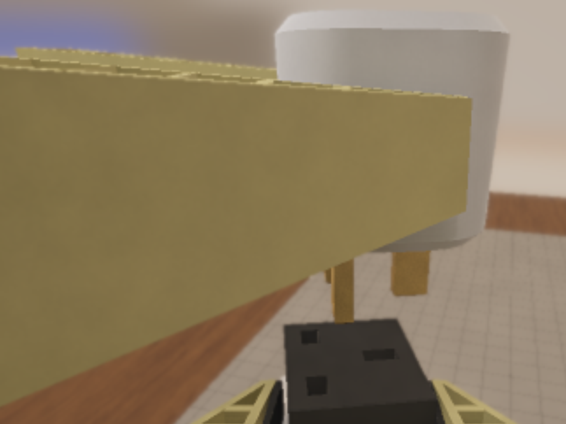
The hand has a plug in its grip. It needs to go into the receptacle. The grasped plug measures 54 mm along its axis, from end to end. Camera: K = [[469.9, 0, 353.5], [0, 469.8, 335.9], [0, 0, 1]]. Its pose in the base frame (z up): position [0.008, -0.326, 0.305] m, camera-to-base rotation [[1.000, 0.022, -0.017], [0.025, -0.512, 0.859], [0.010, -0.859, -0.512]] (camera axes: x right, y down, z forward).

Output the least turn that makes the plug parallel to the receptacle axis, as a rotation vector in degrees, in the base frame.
[2, 1, 0]
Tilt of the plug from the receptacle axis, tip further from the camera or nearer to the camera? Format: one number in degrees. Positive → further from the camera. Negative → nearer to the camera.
-2
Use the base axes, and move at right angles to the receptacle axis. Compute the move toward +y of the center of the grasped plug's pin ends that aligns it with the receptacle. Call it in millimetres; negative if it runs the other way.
-1
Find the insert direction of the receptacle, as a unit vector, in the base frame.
[-0.01, 0.00, -1.00]
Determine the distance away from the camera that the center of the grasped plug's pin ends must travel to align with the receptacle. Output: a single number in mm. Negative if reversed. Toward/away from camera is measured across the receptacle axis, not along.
-1
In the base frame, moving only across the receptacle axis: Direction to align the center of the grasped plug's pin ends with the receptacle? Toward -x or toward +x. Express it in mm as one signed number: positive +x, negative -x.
-6
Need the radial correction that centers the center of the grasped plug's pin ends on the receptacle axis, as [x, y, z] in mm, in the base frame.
[-5.8, -1.1, 0.1]
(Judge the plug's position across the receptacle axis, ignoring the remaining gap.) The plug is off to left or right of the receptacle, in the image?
Right
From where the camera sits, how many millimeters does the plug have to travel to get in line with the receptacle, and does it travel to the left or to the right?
6 mm, to the left
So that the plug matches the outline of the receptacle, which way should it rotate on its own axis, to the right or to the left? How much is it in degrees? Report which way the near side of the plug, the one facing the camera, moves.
1 degree right
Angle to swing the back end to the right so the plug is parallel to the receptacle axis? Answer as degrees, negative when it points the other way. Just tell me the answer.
1
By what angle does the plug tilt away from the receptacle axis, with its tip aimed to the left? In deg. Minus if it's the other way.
-1
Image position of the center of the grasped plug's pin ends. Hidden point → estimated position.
(377,295)
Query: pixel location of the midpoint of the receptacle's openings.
(351,356)
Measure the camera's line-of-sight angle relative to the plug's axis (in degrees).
66
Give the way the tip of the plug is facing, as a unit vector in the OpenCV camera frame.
[0.00, 0.88, 0.48]
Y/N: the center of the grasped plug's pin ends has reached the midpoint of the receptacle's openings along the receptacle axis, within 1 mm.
No
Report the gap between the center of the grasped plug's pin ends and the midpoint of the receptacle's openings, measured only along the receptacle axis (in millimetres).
17
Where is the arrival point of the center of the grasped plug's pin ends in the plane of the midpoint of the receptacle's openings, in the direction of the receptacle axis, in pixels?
(374,355)
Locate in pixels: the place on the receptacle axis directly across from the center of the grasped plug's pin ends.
(352,296)
